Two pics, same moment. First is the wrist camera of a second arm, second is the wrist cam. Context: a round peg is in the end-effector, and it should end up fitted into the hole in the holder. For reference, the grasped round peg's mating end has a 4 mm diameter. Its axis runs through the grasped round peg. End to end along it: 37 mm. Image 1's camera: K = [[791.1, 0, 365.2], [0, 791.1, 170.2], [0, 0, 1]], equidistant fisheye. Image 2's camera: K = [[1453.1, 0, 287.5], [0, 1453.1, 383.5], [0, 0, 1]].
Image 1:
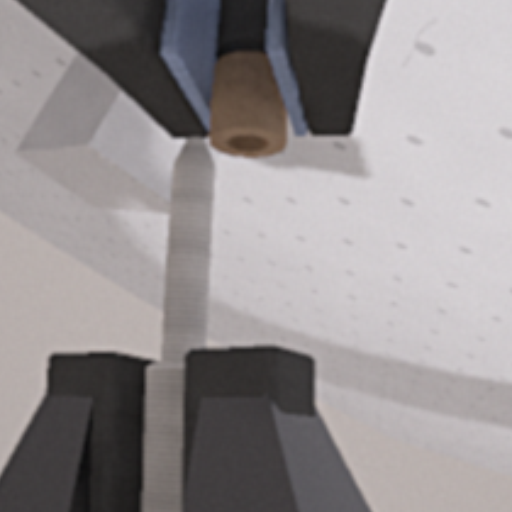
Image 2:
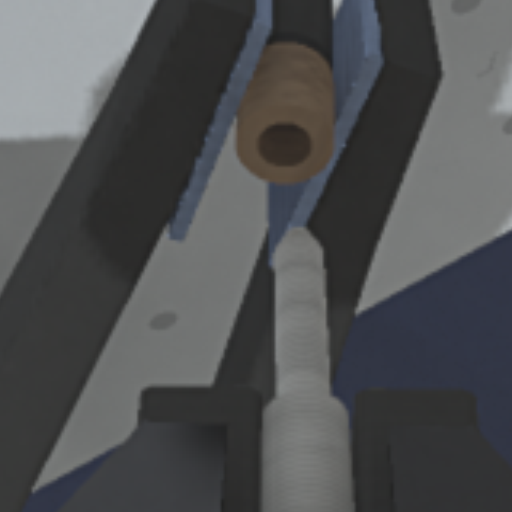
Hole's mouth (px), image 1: (247, 143)
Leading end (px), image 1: (196, 141)
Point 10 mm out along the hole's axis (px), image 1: (243, 237)
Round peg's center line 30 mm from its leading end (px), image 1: (180, 468)
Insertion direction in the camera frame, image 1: [-0.01, -0.94, 0.35]
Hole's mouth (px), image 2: (284, 145)
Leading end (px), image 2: (298, 236)
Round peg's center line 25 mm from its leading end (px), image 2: (305, 458)
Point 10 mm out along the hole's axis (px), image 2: (282, 226)
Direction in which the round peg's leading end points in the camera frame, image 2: [-0.02, -0.71, 0.71]
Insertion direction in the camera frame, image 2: [0.01, -0.73, 0.68]
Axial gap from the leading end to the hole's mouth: 2.5 mm
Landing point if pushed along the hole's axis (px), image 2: (298, 217)
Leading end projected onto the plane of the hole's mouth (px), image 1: (198, 117)
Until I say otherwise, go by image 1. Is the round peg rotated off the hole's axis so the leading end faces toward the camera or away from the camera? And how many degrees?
Toward, 3 degrees
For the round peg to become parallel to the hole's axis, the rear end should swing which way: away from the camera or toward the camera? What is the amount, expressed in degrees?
Toward, 3 degrees
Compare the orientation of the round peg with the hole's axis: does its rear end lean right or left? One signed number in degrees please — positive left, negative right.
0
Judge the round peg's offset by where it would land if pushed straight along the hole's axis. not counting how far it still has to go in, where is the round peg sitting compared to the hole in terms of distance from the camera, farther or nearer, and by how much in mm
nearer, 5.8 mm
